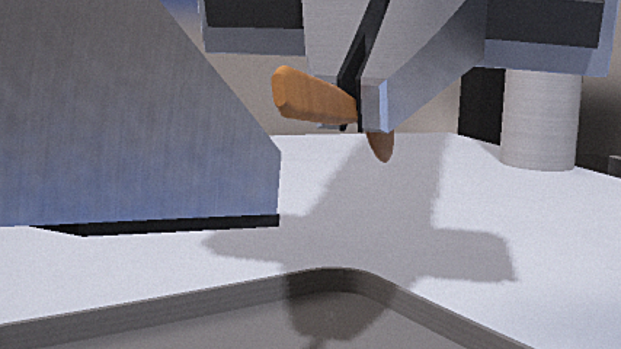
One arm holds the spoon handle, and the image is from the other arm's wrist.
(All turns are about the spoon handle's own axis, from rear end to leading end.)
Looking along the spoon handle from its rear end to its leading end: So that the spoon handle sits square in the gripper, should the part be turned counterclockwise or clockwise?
Counterclockwise
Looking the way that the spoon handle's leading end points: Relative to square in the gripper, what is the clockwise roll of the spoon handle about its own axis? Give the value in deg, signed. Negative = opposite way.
+13.0
